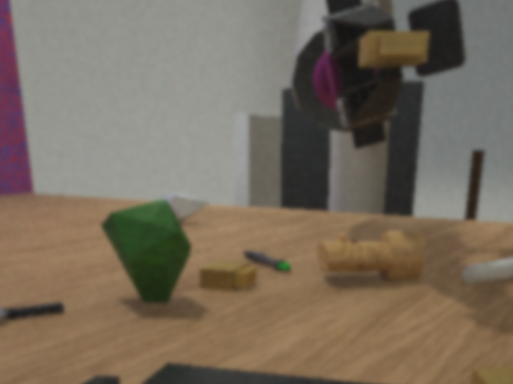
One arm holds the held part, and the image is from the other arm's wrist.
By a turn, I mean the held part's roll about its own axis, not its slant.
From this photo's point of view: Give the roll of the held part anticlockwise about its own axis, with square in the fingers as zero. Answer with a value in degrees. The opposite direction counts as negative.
-15.0
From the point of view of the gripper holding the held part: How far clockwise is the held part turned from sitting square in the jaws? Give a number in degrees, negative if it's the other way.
-15.0
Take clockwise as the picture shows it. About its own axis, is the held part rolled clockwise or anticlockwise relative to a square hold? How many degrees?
15.0° clockwise
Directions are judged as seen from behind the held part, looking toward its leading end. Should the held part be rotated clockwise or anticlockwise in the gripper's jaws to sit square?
clockwise
